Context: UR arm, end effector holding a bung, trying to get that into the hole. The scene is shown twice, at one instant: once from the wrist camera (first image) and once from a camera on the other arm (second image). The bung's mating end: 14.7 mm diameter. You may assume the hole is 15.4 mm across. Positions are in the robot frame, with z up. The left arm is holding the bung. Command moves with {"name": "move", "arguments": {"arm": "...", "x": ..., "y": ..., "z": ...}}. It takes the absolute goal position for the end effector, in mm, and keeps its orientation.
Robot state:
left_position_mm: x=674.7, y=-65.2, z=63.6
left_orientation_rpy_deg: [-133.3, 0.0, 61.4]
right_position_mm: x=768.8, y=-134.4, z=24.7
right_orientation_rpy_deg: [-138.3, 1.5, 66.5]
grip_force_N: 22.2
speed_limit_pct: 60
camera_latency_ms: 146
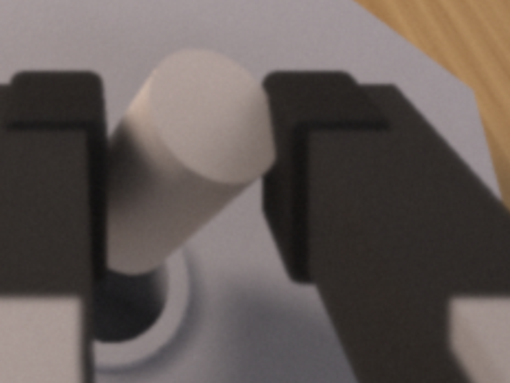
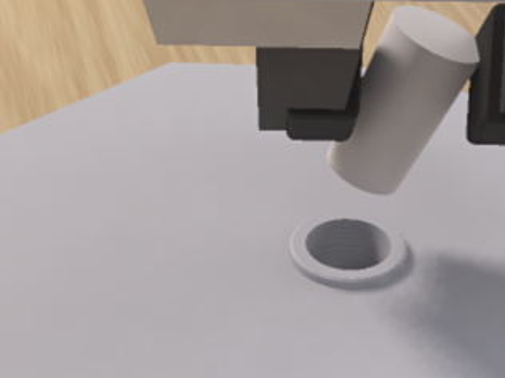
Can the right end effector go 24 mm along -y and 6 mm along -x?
{"name": "move", "arguments": {"arm": "right", "x": 762.8, "y": -158.4, "z": 24.7}}
